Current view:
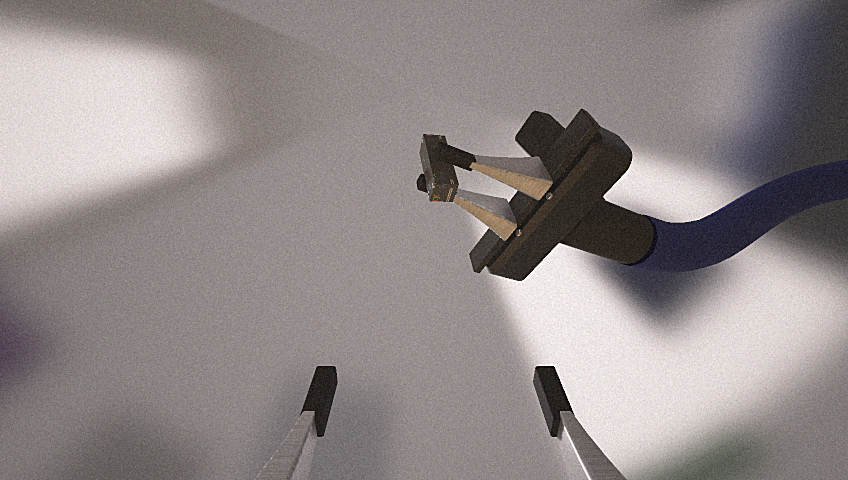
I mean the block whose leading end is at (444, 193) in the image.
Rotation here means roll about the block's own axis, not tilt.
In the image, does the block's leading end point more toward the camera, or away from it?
toward
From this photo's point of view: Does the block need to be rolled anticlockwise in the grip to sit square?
no
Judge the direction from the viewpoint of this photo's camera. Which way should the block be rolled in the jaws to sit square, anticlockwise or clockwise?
clockwise
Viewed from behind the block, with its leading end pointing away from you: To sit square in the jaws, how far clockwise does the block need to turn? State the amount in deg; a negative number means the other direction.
-17
